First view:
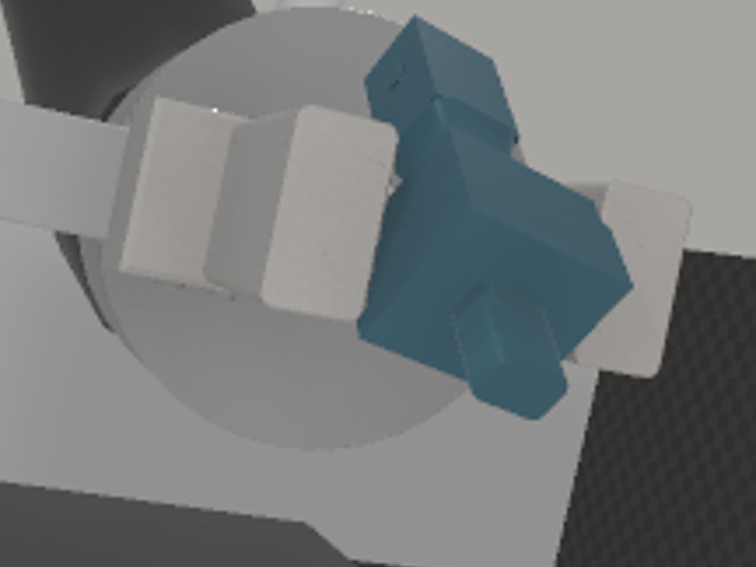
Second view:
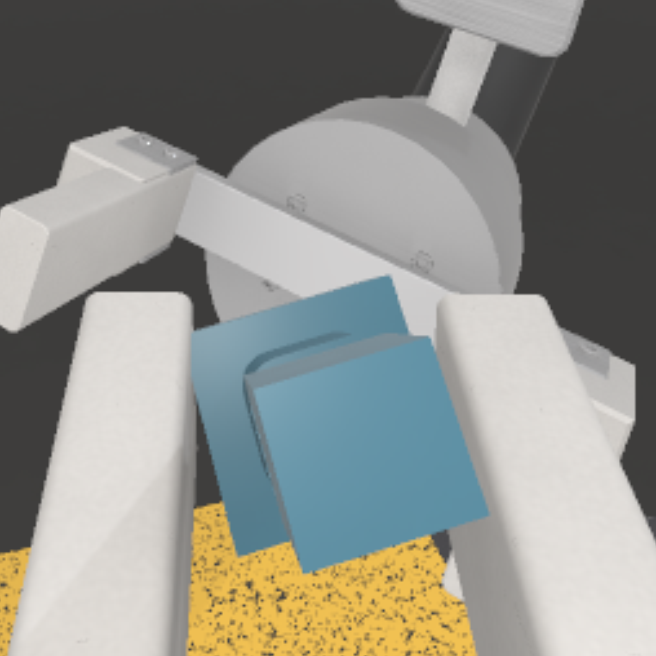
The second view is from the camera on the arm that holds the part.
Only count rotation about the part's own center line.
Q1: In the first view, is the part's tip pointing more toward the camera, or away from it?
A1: toward
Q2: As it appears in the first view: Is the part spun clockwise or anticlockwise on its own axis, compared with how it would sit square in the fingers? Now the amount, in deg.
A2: 16 deg clockwise
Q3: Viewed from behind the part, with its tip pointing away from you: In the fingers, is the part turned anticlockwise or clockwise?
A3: anticlockwise
